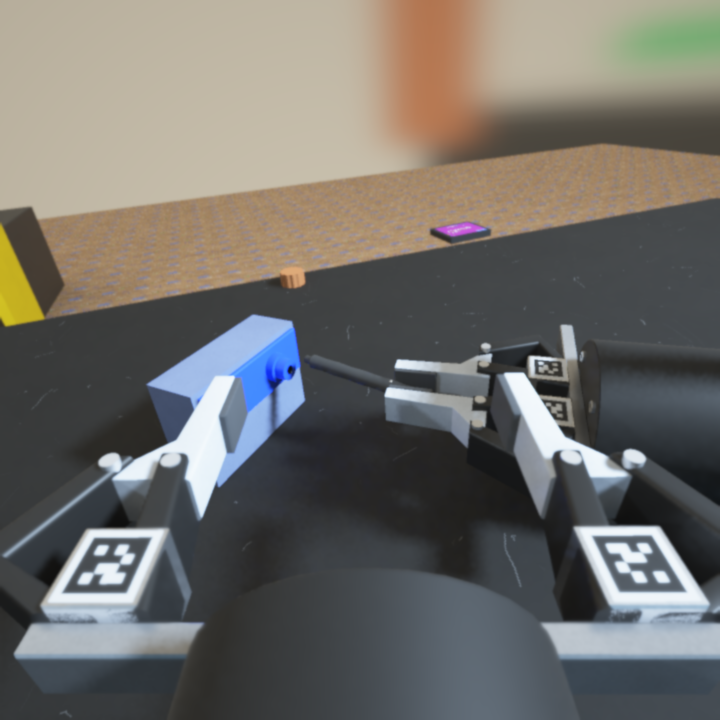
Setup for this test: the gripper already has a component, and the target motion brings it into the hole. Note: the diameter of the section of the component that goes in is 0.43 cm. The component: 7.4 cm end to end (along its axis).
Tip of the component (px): [306, 358]
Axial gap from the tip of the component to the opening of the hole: 8.1 mm

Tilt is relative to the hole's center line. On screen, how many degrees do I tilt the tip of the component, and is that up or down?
6°, down

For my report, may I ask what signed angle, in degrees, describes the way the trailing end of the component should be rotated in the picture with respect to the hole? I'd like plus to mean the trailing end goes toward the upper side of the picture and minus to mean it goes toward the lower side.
+6°
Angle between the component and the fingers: 15°

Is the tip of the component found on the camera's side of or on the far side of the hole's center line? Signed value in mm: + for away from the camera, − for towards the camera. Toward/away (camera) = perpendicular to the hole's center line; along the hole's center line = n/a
+0.6
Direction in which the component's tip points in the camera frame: [-0.86, -0.27, 0.44]
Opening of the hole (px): [289, 369]
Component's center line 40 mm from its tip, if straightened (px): [372, 373]
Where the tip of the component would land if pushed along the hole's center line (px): [293, 356]
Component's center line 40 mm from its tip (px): [370, 380]
